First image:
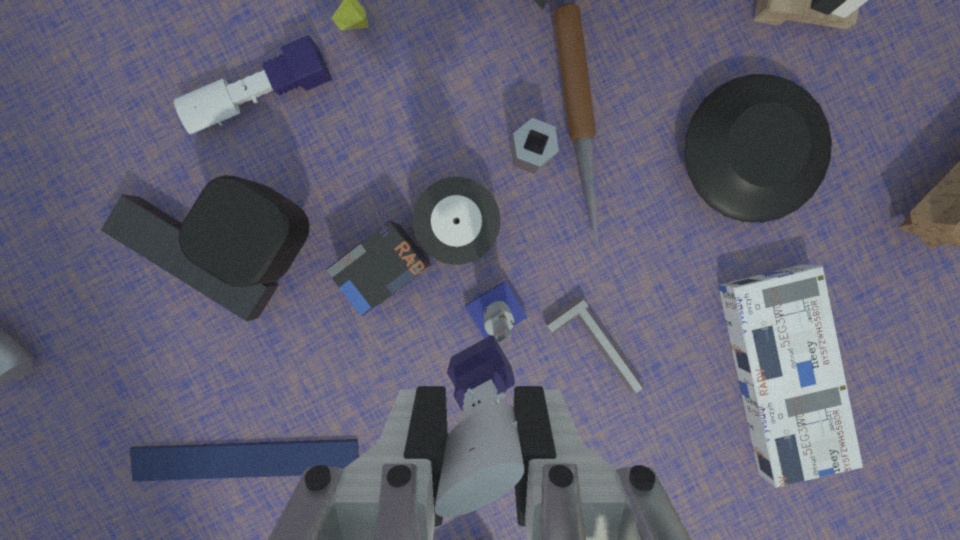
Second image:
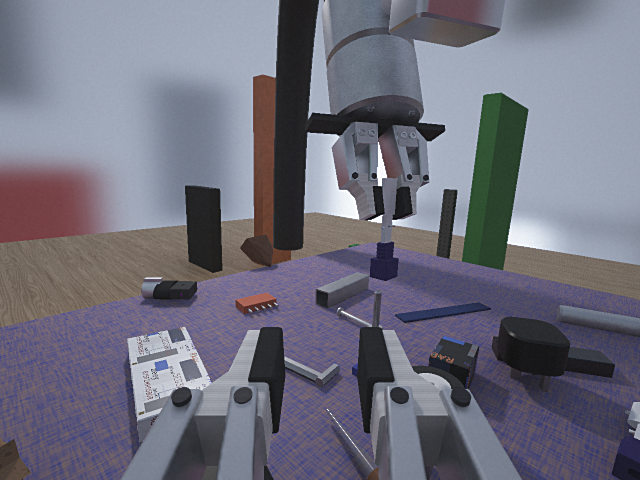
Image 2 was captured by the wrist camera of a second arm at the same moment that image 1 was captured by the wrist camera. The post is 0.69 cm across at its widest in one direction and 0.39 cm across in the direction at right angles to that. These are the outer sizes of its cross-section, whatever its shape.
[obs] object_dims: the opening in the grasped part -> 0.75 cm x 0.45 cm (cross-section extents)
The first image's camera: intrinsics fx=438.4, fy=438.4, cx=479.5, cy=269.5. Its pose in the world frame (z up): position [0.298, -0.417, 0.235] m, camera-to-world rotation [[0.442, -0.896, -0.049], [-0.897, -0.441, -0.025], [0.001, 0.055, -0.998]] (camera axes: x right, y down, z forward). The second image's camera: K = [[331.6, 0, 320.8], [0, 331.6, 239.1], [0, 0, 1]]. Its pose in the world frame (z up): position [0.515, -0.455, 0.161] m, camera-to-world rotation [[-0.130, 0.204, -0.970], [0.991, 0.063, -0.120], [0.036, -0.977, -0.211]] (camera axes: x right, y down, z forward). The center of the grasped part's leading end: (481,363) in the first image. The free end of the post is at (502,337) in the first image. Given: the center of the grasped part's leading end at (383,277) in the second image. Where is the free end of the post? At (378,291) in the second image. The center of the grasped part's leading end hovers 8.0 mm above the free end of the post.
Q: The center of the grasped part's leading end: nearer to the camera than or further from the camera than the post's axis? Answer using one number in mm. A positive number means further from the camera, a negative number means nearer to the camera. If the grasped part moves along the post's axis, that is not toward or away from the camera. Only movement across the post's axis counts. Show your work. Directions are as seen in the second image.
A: The second image: leading end at (383,277), post at (378,291)
The first image: leading end at (481,363), post at (502,337)
Let g be the gap along the axis, d the offset away from the second image's camera, and s the offset to the right in the second image
s ≈ 3.1 mm
In the second image it looks 11.3 mm out along the axis: 0.94 g + 0.35 d = 11.3
In the first image it looks -9.9 mm across the axis (right is positive): -0.7 d - 0.71 s = -9.9
Solving: g = 7.9 mm, d = 11.0 mm
Final answer: 11.0

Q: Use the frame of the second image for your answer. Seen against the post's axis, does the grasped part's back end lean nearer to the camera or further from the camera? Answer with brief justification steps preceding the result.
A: If it were straight, the grasped part would be seen about 72° from end-on
It's seen about 74° from end-on
Its back end leans 74 - 72 = 2° further from the camera, so its leading end points nearer to the camera
Final answer: Further

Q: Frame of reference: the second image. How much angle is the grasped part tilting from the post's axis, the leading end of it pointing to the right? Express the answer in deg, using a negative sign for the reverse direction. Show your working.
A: Leading end at (383,277)
50 mm back along its center line: (387,213)
If it were straight, that would be at (388,214)
The difference has a component of 0.9 px to the left
At about 1.34 px/mm, that's 0.9 / 1.34 = 0.7 mm
Its back end leans asin(0.7 / 50) = 1° that way, so its leading end points to the right
Final answer: 1

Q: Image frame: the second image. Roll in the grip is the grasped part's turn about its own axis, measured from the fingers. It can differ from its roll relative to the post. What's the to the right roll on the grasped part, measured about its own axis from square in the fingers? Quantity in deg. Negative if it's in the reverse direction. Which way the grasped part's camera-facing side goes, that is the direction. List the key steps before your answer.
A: Across its leading end, its midline runs from (375,275) to (391,279)
Square in the fingers, that would run from (378,274) to (388,279)
So it's rolled about 29° to the right
Final answer: 29

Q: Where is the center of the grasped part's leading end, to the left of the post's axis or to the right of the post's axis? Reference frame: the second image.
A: Right

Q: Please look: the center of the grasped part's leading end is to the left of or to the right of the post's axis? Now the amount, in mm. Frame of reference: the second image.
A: 3.1 mm right
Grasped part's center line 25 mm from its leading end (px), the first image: (480,388)
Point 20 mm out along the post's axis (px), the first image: (506,349)
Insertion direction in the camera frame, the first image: [0.00, -0.05, 1.00]
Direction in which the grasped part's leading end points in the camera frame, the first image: [0.01, -0.10, 1.00]
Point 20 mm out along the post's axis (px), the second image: (380,265)
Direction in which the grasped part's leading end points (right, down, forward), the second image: [-0.03, 0.99, 0.17]
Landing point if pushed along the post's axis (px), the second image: (382,286)
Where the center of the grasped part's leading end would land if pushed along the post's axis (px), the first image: (481,357)
